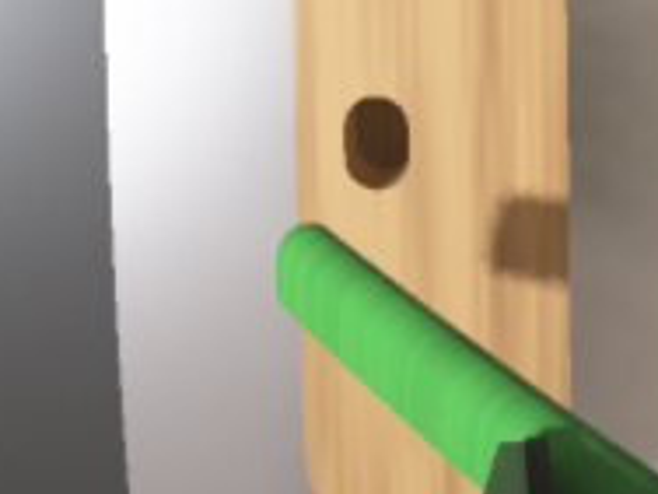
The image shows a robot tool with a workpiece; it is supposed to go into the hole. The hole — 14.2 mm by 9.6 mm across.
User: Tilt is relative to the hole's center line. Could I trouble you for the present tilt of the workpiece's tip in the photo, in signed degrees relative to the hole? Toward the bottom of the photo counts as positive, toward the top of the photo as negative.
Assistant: -9.3°
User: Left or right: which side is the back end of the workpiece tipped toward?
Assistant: Right
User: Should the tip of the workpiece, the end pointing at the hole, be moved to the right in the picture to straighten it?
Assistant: Yes
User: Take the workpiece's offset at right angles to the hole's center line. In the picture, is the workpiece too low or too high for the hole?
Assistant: It's too low in the picture.
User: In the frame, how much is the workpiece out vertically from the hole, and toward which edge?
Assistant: 10 mm, toward the bottom edge
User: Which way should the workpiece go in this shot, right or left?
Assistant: It should go right.
